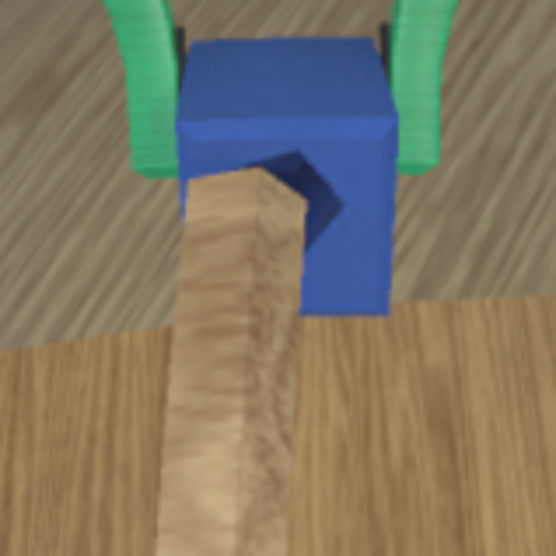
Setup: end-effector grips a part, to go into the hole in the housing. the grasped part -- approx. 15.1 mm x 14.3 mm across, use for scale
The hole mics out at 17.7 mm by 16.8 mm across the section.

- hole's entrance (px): (278, 209)
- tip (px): (242, 198)
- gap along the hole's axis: 1.2 cm
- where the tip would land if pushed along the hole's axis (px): (243, 162)
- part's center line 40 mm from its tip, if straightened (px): (238, 366)
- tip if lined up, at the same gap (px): (280, 248)
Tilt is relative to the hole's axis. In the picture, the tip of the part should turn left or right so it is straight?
left
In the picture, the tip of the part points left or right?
right
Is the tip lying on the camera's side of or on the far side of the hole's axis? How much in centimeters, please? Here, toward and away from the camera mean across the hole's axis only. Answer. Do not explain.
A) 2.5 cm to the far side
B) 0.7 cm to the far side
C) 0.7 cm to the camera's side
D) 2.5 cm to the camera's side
C
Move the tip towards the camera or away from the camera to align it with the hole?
away
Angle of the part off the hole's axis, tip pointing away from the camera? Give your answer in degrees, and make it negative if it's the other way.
-34
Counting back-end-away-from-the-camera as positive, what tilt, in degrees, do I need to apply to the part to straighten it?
-34 degrees
